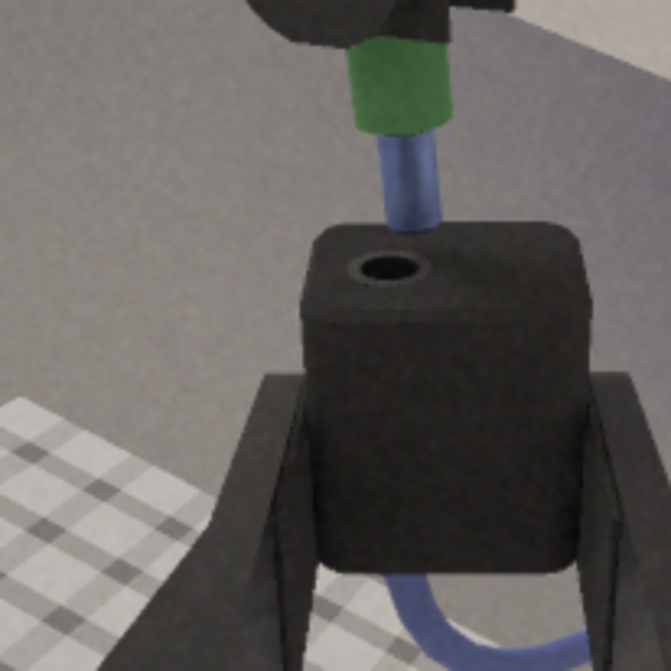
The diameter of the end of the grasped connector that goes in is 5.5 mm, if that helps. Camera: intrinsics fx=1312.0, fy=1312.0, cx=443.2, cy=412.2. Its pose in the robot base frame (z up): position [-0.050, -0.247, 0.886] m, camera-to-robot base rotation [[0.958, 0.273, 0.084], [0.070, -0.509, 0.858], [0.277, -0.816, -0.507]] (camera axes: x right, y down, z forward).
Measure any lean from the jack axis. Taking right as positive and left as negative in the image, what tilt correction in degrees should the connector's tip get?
-4.5°

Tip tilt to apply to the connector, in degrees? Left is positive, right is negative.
+4.5°

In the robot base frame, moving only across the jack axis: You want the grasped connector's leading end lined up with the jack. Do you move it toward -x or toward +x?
-x

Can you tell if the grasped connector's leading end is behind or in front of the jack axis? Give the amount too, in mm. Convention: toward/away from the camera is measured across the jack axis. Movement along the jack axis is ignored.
Behind, 3 mm

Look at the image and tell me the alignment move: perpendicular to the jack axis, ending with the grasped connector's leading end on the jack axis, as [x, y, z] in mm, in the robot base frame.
[-2.1, -3.6, -0.6]

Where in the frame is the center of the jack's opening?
[389, 268]

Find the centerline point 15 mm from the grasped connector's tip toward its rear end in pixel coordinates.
[399, 75]

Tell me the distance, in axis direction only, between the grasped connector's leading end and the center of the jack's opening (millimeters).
3 mm

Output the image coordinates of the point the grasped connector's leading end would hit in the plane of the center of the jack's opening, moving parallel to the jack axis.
[415, 253]

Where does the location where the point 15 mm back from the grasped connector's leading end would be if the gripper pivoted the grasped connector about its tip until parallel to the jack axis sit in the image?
[412, 74]
